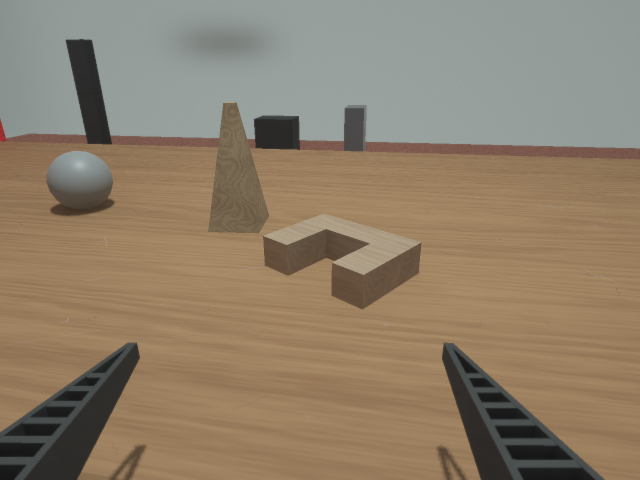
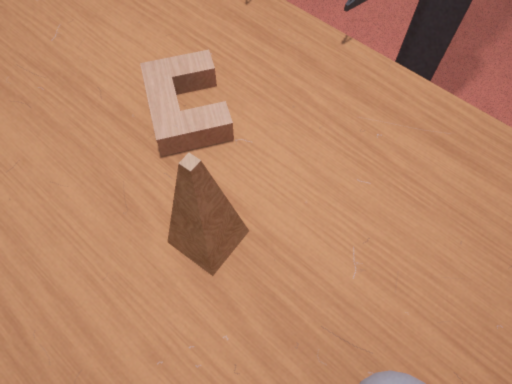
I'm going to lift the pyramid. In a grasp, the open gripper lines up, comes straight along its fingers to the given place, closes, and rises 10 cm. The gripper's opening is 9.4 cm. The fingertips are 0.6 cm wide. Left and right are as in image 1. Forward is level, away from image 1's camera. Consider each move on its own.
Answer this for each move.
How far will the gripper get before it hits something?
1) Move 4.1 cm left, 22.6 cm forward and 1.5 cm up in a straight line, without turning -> All the way
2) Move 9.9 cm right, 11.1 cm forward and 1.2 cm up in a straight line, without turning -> All the way
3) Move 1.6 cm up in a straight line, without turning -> All the way
